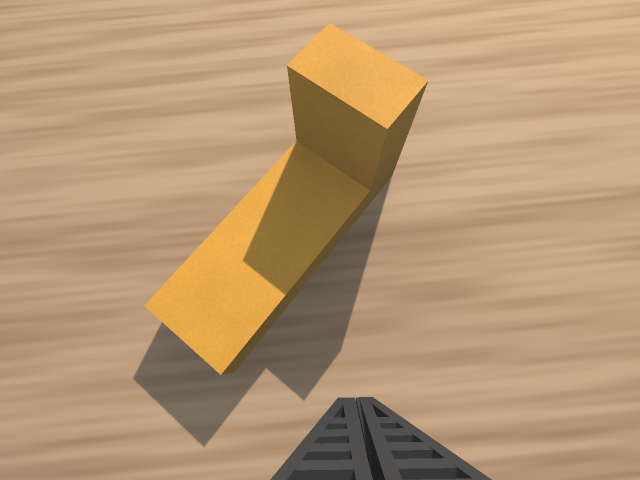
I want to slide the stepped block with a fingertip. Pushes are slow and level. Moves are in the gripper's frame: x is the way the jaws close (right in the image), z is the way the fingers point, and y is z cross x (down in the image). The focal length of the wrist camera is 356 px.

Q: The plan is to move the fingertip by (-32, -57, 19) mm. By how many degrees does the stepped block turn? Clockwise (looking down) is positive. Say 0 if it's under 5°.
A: 34

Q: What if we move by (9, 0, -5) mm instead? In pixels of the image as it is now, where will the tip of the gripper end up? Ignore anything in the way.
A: (387, 411)

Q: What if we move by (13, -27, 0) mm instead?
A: (395, 320)
